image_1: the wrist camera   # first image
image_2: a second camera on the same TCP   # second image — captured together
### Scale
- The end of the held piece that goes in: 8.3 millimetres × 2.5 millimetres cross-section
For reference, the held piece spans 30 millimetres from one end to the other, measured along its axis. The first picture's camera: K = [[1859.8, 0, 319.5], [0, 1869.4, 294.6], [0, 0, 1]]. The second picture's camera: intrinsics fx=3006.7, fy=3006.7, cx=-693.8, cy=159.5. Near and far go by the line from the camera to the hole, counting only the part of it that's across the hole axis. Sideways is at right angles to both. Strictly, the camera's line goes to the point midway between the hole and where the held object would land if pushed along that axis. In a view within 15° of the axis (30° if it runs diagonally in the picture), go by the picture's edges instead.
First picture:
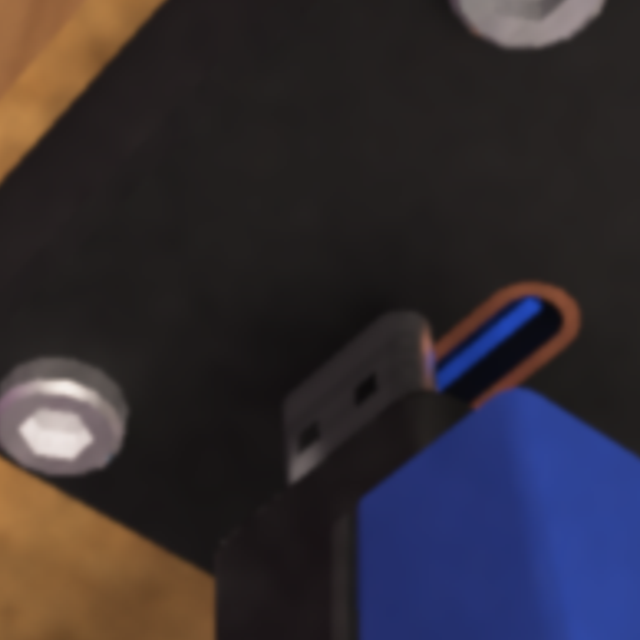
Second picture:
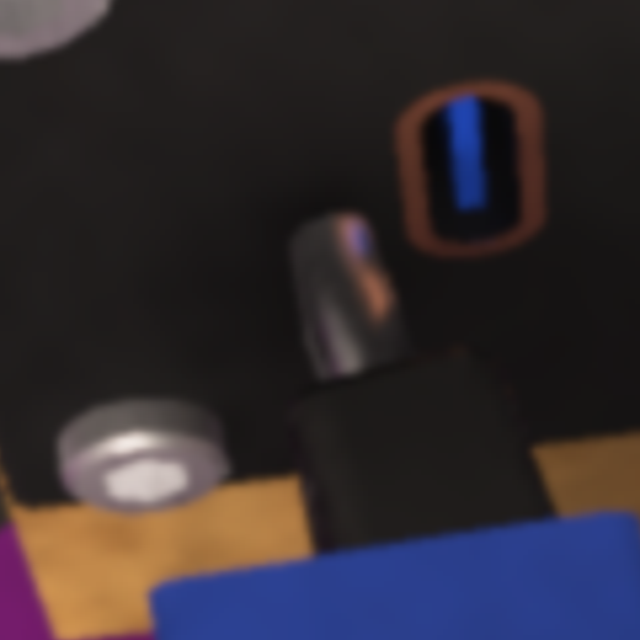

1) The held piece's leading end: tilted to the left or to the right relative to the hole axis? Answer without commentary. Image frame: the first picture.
Left
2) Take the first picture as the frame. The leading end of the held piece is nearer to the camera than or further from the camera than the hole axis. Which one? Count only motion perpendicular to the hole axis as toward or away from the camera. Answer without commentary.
Nearer
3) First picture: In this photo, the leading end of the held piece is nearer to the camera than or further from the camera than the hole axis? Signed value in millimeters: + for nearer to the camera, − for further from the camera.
0.8
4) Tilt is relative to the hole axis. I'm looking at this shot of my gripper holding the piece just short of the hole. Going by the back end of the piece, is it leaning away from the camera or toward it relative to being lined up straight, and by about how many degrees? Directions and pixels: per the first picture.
Away from the camera, 6°
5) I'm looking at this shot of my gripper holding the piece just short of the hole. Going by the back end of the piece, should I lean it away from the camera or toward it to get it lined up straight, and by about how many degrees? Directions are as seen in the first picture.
Toward the camera, 6°
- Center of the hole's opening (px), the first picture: (482, 358)
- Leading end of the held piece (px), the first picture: (354, 365)
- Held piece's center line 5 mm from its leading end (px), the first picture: (363, 456)
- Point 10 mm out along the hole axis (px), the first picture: (490, 532)
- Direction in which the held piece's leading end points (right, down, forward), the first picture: [-0.06, -0.72, 0.69]
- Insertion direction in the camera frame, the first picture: [0.04, -0.65, 0.76]
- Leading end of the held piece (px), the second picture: (333, 276)
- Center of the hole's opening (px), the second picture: (471, 172)
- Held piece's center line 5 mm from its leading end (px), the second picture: (379, 407)
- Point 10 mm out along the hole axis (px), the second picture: (532, 451)
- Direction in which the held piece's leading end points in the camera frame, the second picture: [-0.09, -0.80, 0.59]
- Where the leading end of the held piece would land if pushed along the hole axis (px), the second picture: (327, 245)
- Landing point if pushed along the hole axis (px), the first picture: (355, 345)
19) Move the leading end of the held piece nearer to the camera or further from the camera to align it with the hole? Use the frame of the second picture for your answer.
Nearer
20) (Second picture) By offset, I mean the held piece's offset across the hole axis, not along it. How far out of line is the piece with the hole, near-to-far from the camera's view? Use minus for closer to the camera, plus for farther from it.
+2.9 mm
